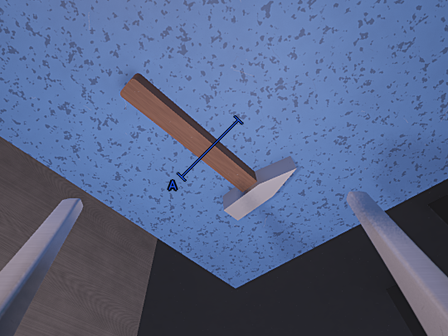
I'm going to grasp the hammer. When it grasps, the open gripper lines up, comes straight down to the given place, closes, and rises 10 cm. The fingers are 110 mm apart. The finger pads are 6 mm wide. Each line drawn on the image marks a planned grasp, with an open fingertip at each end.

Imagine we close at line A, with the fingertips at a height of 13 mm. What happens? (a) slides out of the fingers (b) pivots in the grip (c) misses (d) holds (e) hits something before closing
b
